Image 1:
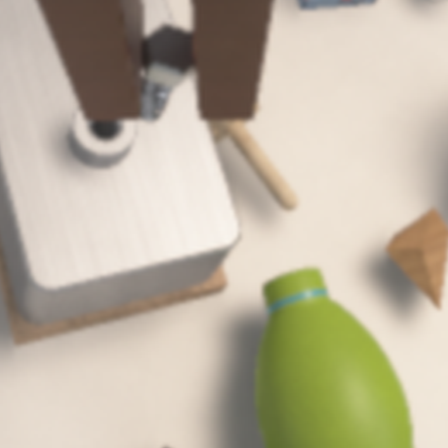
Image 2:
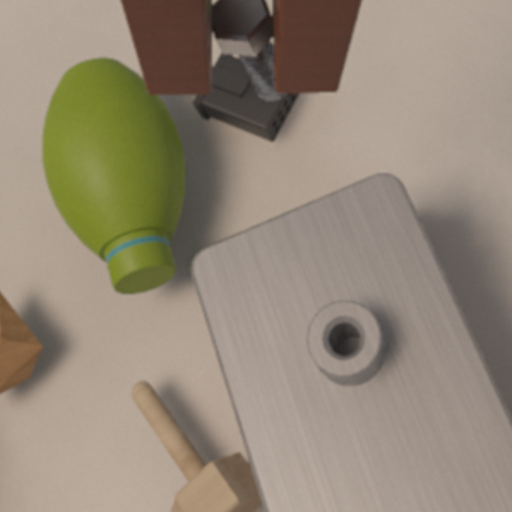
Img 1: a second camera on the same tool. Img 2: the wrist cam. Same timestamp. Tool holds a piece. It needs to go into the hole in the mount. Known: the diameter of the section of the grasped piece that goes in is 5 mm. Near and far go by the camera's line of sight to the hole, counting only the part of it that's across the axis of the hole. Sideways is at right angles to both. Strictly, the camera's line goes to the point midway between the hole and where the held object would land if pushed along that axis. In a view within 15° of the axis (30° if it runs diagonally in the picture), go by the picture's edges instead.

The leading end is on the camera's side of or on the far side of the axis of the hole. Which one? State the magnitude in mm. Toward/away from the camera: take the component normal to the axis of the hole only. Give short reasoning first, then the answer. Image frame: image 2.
Image 2: leading end at [273, 86], hole at [343, 337]
Image 1: leading end at [147, 108], hole at [105, 125]
Let g be the gap along the axis, d the offset away from image 2's camera, and s the offset to the right in image 2
s ≈ 9.3 mm
In image 2 it looks 34.3 mm out along the axis: 0.28 g + 0.96 d - 0.08 s = 34.3
In image 1 it looks 4.6 mm out along the axis: 0.42 g - 0.7 d - 0.58 s = 4.6
Solving: g = 57.0 mm, d = 19.9 mm
Answer: Far side, 19.9 mm
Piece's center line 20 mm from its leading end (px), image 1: [171, 51]
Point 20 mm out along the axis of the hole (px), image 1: [119, 83]
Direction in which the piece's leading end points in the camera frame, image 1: [-0.23, 0.43, 0.87]
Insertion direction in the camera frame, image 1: [-0.23, 0.43, 0.87]
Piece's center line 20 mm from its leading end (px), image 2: [239, 17]
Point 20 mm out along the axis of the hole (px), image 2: [324, 307]
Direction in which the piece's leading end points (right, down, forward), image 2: [0.21, 0.52, 0.83]
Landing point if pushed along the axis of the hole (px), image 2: [336, 220]
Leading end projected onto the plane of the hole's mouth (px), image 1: [99, 225]
